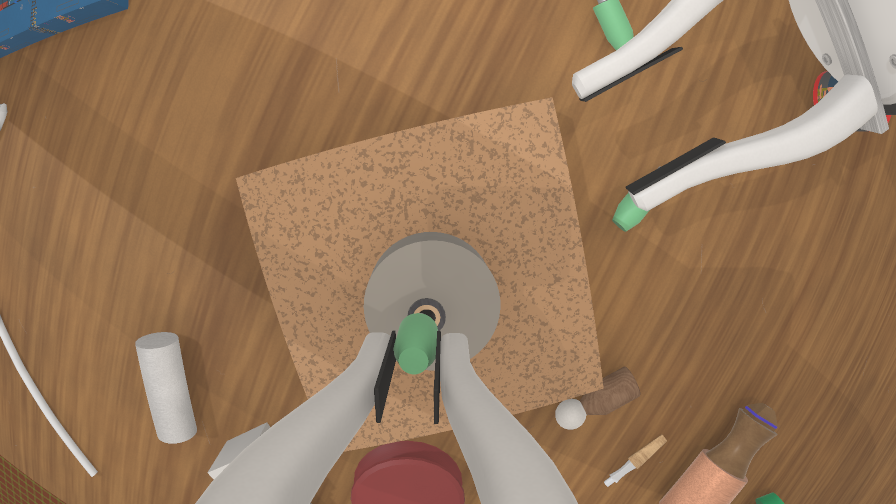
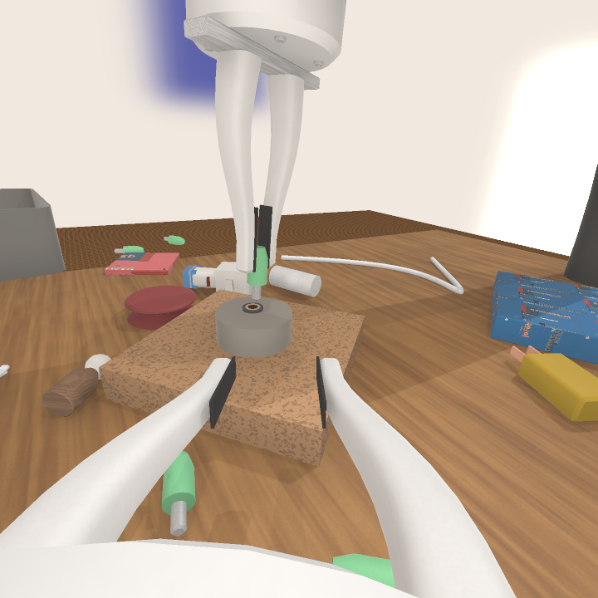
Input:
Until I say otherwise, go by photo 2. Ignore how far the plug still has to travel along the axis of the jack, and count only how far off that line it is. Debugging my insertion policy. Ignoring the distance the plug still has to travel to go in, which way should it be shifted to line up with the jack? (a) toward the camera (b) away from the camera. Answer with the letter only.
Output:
a
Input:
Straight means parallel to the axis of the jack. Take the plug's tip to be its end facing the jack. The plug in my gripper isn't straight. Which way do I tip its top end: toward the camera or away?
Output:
Toward the camera.
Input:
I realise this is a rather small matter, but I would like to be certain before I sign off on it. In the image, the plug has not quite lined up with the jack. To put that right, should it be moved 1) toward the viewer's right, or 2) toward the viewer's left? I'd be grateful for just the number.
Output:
2
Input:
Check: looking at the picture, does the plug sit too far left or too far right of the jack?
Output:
Too far right
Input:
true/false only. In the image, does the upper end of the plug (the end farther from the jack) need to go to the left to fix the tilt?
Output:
true
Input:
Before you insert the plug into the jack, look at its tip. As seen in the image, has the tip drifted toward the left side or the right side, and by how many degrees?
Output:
The left side, 2 degrees
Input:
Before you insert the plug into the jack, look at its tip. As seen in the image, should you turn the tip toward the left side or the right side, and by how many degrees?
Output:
The right side, 2 degrees
